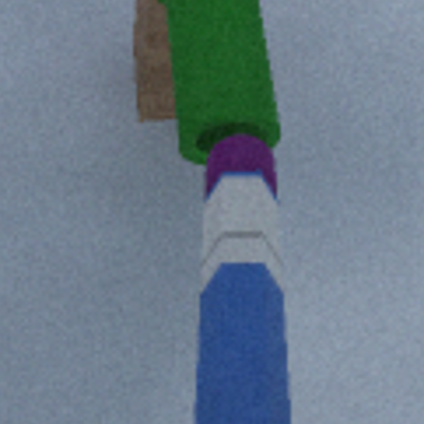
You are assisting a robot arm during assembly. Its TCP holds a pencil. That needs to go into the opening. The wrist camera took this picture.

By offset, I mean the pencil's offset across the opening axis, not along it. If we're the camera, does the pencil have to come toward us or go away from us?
away from us

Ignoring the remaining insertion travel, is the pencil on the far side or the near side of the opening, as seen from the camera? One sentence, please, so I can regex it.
It is on the near side.

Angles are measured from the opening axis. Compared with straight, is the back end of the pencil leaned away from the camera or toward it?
Toward the camera

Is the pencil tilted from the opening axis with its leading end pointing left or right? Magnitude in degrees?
right, 4 degrees

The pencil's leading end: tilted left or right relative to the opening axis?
right

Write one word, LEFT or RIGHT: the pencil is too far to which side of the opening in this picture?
RIGHT

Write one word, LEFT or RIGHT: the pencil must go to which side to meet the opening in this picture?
LEFT
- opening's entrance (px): (230, 142)
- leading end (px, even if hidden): (240, 162)
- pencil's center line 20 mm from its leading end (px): (241, 252)
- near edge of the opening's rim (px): (228, 125)
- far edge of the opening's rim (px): (232, 157)
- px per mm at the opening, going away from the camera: 2.9
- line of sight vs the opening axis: 64 degrees
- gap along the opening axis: 0.0084 m
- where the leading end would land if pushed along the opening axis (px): (233, 109)
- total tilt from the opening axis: 33 degrees
